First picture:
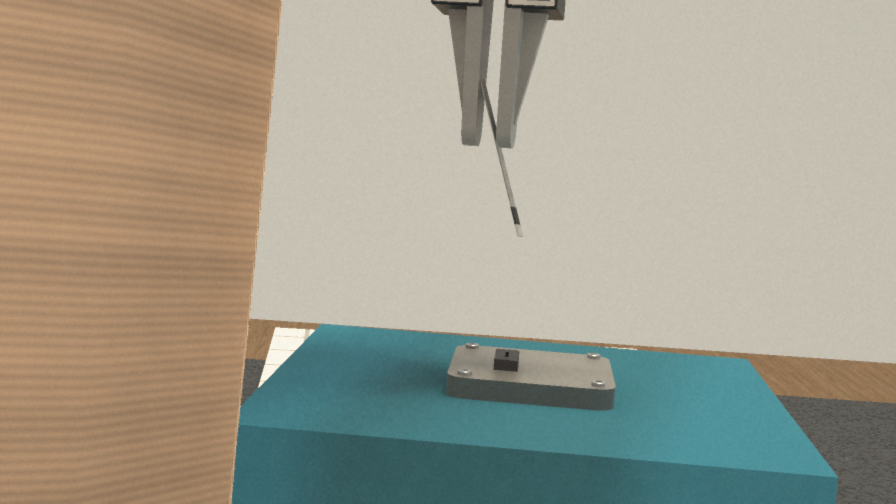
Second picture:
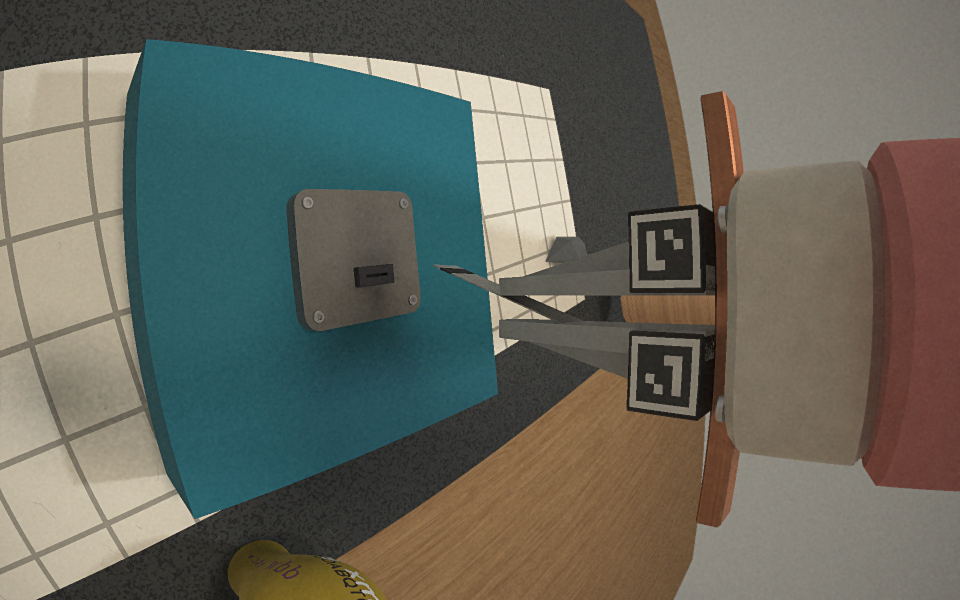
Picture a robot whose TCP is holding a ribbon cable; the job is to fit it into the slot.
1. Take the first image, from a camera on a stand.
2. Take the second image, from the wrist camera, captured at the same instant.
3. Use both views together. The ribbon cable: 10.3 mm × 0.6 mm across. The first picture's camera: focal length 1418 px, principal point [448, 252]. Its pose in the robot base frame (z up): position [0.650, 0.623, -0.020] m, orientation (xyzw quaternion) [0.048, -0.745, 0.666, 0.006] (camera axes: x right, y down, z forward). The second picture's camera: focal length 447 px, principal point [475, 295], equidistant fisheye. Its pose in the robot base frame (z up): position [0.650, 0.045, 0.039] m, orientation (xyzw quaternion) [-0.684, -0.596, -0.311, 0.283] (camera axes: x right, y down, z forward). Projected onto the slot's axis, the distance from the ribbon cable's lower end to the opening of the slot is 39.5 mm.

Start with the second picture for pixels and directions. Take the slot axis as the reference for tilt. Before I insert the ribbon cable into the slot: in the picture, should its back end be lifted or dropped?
Lifted

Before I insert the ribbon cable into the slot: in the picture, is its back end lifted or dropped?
Dropped

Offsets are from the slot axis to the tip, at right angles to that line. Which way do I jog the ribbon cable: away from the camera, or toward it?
away

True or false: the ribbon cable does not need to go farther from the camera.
False

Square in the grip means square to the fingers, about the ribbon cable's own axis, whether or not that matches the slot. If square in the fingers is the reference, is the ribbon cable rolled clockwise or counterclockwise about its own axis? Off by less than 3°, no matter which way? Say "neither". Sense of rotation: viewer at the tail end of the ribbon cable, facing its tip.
neither

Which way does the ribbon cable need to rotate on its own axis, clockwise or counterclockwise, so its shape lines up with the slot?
Counterclockwise

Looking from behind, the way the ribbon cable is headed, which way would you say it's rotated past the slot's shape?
Clockwise.

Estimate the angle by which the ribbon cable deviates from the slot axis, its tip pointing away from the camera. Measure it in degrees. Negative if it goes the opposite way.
8.1

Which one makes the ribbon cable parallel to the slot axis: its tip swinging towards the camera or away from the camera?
Towards

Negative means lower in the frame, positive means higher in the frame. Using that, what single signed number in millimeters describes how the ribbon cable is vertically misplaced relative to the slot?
+1.3 mm

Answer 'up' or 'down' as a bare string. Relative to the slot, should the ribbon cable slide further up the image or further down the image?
down
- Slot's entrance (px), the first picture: [507, 353]
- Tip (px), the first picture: [520, 236]
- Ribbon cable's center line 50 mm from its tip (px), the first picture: [484, 90]
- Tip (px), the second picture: [444, 265]
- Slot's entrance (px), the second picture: [377, 275]
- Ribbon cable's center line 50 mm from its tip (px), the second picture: [559, 316]
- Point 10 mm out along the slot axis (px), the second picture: [393, 273]
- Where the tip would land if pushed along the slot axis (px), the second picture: [374, 272]
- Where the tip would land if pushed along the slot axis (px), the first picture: [511, 353]
